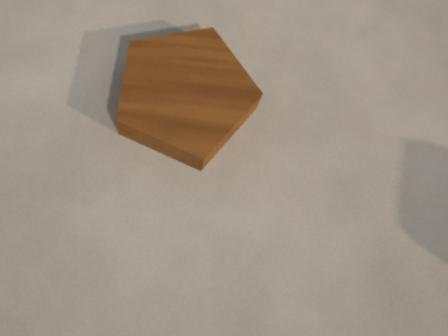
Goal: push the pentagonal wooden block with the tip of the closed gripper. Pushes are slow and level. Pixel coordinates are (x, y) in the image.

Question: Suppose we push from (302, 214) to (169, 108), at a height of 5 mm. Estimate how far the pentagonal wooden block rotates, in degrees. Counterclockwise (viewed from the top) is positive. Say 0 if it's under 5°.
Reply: -29
